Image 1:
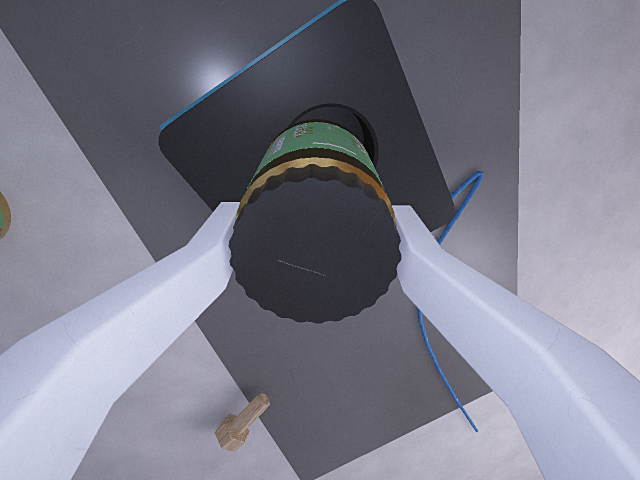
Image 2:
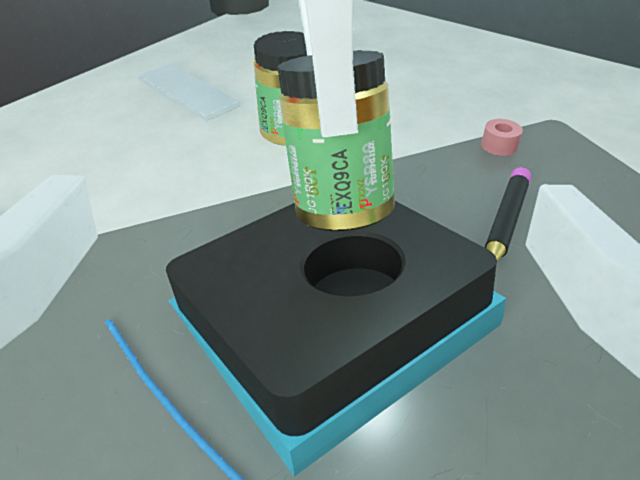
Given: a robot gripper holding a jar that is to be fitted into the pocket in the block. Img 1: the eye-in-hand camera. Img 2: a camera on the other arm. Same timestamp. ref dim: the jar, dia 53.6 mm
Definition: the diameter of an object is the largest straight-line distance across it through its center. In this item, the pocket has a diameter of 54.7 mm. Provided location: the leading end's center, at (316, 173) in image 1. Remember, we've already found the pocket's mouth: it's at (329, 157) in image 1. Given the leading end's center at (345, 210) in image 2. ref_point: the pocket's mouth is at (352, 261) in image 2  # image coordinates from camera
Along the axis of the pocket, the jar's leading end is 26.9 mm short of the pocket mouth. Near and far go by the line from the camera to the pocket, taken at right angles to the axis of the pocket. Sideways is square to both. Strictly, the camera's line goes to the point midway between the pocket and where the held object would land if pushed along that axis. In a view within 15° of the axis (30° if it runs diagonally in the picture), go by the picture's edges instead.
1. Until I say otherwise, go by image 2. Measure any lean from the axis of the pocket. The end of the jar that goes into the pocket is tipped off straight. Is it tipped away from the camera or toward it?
toward

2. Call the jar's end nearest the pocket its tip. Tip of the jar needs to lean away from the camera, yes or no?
Yes
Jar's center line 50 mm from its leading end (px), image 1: (316, 217)
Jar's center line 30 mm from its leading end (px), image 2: (340, 157)
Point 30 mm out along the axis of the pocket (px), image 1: (339, 174)
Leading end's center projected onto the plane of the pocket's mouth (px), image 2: (348, 250)
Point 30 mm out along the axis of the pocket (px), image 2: (348, 215)

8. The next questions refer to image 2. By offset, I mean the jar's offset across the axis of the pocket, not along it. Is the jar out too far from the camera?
Yes

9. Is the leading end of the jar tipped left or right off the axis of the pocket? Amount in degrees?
Right, 1 degree
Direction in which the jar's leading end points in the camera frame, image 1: [0.00, -0.50, 0.87]
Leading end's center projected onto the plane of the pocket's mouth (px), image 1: (310, 158)

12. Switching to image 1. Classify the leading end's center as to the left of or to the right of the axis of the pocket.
Left

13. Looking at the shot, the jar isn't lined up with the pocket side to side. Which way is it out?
Left
